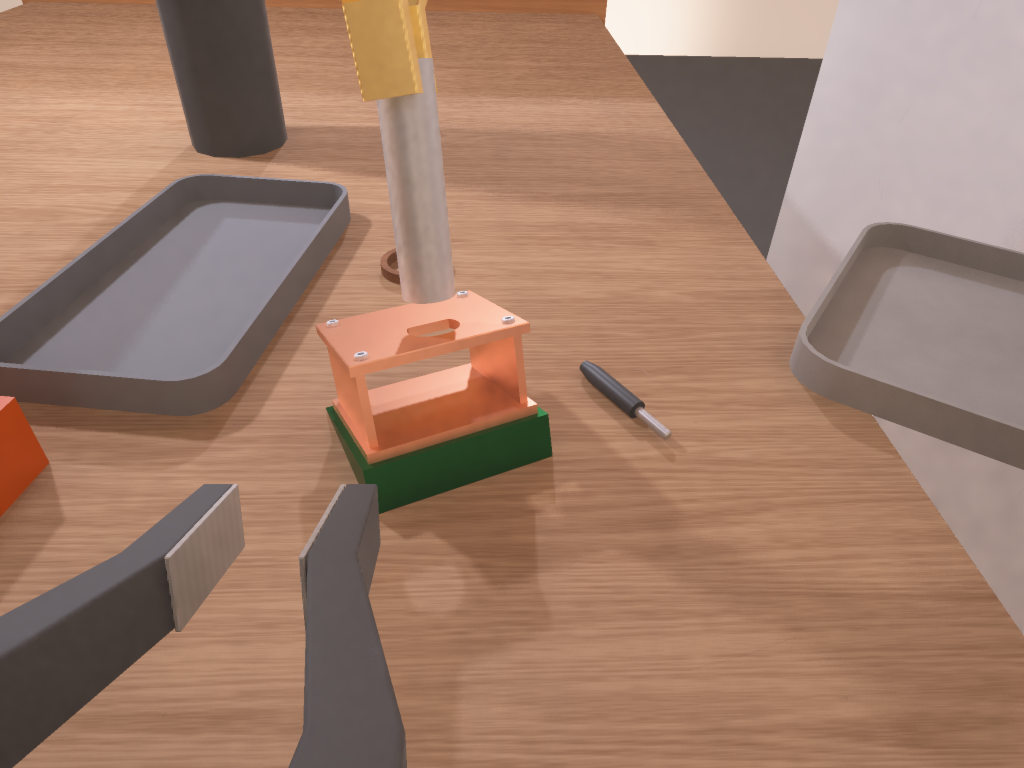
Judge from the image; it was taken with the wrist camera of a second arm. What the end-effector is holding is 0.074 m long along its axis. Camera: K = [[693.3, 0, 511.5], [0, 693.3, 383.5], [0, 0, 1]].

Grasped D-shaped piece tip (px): [429, 295]
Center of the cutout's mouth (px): [433, 327]
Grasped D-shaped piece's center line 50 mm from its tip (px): [411, 143]
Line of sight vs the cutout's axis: 72°
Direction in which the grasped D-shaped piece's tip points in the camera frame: [0.06, 0.91, 0.42]
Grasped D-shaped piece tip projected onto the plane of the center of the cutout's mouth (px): [433, 326]
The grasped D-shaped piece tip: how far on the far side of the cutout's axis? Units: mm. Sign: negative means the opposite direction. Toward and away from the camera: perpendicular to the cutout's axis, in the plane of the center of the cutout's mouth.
1.2
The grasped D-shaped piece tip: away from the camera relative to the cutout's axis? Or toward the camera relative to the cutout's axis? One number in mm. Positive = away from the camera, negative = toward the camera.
1.2
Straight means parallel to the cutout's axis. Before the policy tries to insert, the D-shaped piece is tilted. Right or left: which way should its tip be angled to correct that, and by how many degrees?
Right, 2 degrees
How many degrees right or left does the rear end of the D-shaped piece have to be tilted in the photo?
2° left.
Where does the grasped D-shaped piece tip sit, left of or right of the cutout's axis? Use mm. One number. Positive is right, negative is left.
0.1
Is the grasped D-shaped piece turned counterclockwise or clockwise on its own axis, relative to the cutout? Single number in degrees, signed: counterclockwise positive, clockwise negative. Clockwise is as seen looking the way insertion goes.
-30
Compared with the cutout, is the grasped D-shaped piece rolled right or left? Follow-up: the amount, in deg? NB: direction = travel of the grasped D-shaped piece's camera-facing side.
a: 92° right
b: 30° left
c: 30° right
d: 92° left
b
